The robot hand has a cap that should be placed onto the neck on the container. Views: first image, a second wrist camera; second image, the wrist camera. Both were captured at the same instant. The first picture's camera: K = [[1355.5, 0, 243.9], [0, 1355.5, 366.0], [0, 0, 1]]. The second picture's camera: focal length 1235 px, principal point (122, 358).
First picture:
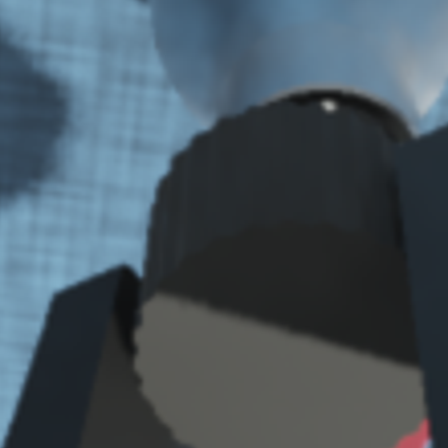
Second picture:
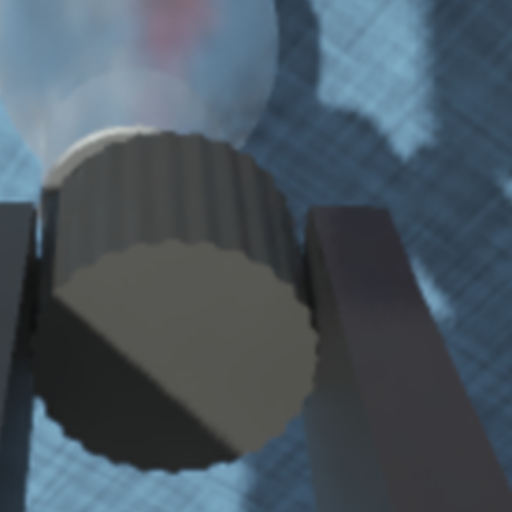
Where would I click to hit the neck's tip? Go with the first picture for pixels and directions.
(321, 184)

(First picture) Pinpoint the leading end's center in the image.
(289, 229)

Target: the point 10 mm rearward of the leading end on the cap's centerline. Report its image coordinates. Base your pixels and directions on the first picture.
(292, 298)

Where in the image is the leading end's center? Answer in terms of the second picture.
(168, 246)

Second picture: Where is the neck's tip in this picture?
(134, 217)

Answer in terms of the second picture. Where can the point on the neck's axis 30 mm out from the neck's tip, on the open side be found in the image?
(134, 423)

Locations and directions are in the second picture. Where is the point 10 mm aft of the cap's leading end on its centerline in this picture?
(170, 309)

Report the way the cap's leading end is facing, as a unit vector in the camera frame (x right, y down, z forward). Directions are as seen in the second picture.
[0.01, -0.60, 0.80]

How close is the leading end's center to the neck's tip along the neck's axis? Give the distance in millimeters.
5 mm

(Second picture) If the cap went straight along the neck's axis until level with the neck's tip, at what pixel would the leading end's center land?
(166, 217)

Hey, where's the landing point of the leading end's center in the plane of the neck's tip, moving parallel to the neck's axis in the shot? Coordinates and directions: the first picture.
(288, 198)

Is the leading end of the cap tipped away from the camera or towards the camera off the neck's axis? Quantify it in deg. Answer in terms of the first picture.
0°

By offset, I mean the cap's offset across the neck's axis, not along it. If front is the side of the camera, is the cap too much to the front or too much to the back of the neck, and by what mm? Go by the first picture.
Too much to the back, 1 mm.

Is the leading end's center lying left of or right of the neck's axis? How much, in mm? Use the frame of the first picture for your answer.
3 mm left

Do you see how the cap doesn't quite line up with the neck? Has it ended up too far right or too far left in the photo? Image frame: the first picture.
It's ended up too far left.
